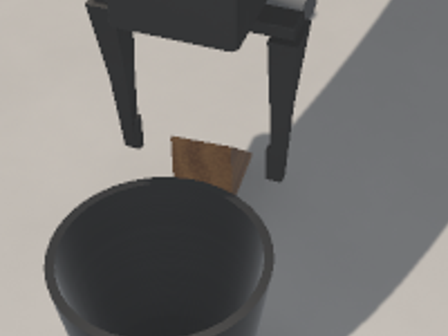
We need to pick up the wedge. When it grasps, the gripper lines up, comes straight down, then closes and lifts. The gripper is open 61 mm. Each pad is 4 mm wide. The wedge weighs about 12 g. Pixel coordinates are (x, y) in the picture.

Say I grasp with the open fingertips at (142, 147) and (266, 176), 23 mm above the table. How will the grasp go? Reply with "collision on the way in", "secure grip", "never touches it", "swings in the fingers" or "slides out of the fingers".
secure grip
